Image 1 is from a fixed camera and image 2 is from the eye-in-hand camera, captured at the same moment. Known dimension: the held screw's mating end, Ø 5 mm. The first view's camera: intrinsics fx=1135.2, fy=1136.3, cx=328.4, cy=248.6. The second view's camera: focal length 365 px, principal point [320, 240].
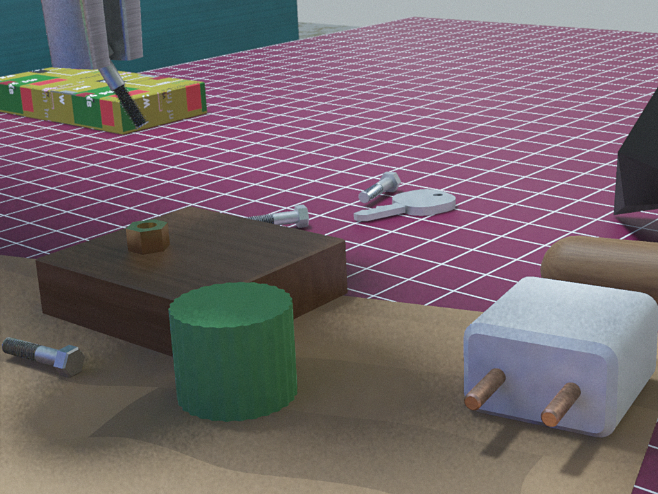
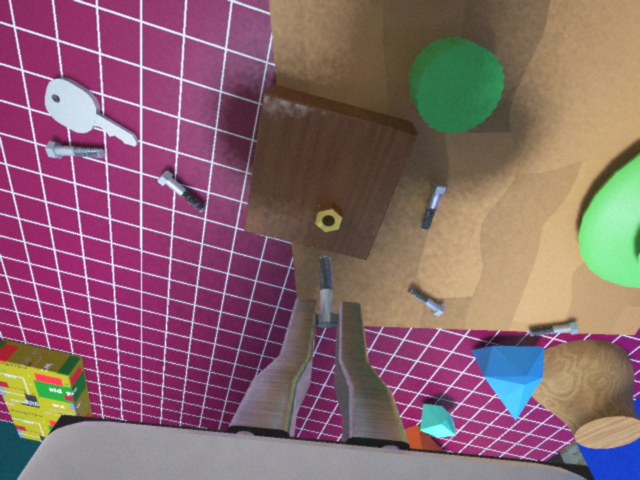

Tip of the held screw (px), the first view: [142, 125]
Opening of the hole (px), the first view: [146, 225]
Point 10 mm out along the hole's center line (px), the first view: [143, 195]
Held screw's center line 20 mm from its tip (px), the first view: [107, 69]
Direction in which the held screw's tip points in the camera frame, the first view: [0.51, 0.85, 0.16]
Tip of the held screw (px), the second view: [324, 258]
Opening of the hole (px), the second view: [328, 220]
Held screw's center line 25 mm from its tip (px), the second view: [327, 319]
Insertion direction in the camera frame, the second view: [0.07, -0.57, 0.82]
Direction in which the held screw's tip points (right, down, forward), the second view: [-0.03, -0.90, 0.44]
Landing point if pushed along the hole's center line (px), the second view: [329, 216]
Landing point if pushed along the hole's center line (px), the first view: [152, 226]
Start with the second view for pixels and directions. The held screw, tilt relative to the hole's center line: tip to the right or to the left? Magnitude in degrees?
Left, 7 deg
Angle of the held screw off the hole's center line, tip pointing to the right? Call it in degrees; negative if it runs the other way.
-7
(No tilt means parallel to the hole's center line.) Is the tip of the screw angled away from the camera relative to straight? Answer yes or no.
no
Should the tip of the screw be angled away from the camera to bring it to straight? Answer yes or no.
yes
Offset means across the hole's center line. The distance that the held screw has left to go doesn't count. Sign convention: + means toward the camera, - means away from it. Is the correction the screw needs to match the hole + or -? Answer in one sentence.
The correction is -.
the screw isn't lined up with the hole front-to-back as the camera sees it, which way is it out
forward, toward the camera
